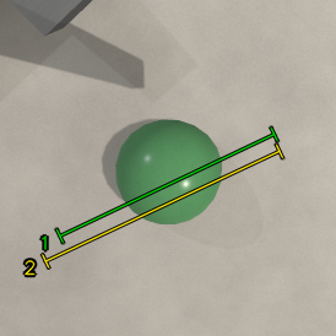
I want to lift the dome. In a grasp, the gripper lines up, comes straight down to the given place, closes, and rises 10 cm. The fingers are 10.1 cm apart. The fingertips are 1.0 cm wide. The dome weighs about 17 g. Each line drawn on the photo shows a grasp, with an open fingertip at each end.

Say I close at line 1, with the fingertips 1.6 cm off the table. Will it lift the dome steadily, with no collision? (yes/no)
no
